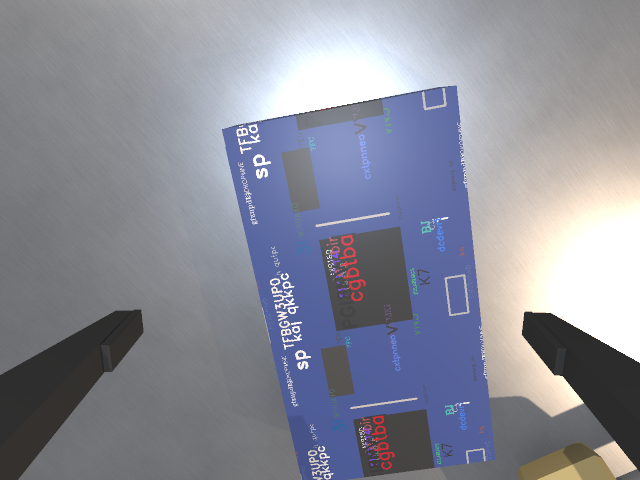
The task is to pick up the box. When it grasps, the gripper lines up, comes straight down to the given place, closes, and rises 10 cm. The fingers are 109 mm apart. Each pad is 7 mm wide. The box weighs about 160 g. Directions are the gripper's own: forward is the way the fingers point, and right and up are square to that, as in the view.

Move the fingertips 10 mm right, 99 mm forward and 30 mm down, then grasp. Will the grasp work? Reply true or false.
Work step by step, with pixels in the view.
Open fingertips: (240, 291) and (462, 292)
Their height above the table: 16 mm
Way in: a finger hits the box at (478, 302).
Answer: false
